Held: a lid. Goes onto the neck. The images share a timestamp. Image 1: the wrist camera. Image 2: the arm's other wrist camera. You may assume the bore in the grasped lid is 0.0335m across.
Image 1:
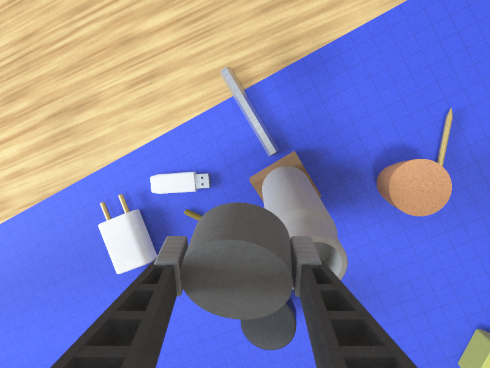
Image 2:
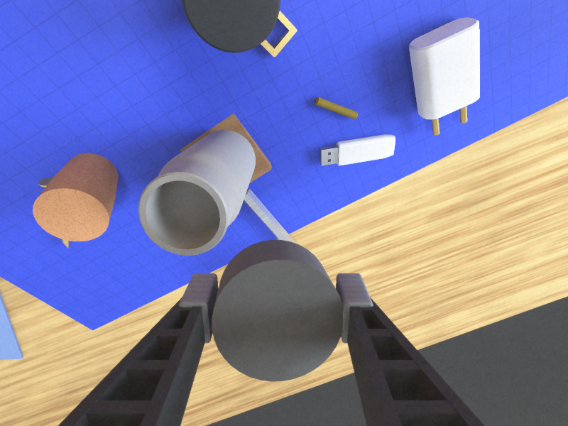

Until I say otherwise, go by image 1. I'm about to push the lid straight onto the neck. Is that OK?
No. Swing the lid's back end 7° to the right and 8° nearer to the camera, pivoting on its leading end. Shift the lid 27.8 mm to the right and 28.5 mm further from the camera. Then slide it straight on.
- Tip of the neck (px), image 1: [313, 266]
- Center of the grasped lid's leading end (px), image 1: [241, 242]
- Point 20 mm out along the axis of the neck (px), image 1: [324, 297]
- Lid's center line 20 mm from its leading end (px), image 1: [235, 282]
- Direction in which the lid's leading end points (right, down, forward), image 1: [0.09, -0.50, 0.86]
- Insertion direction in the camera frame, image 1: [0.00, -0.35, 0.93]
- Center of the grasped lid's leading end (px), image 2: [274, 292]
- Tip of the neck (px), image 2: [183, 216]
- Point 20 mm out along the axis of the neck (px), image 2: [164, 240]
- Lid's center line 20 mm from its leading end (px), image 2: [278, 322]
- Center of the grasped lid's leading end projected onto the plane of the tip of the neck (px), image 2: [275, 270]
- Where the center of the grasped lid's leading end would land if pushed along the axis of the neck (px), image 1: [241, 224]
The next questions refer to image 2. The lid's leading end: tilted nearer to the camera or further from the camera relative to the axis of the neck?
Further
